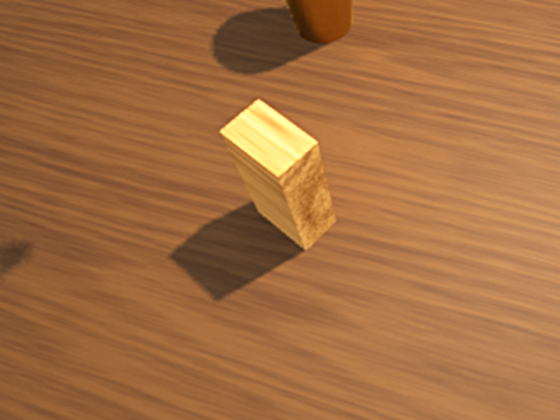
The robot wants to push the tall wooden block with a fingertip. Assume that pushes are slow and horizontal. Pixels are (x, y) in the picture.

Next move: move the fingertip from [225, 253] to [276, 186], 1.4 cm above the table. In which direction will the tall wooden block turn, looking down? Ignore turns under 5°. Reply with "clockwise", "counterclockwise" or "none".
clockwise

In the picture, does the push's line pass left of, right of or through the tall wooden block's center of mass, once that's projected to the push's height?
Left of it

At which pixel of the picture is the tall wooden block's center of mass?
[284, 181]

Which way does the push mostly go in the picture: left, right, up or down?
up
